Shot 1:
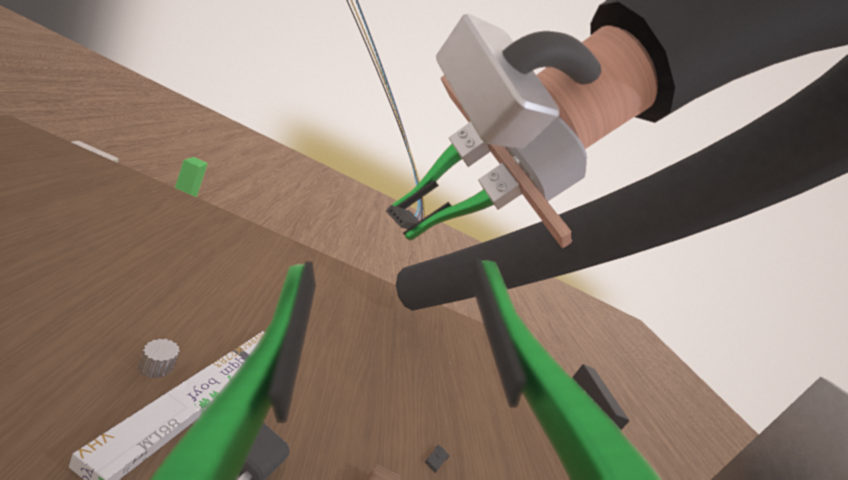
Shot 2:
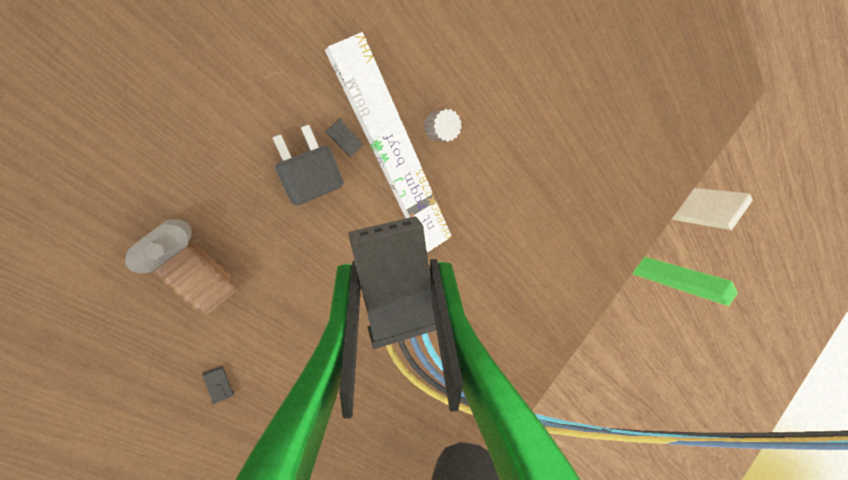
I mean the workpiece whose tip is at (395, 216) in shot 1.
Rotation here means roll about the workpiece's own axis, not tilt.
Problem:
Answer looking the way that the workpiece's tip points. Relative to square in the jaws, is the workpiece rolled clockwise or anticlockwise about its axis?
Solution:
clockwise
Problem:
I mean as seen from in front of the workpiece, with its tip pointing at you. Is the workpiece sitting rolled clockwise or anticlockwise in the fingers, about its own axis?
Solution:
anticlockwise
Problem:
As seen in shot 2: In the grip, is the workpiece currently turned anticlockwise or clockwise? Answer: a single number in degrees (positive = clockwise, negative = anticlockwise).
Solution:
-11
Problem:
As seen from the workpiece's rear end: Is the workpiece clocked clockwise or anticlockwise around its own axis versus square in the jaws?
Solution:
clockwise
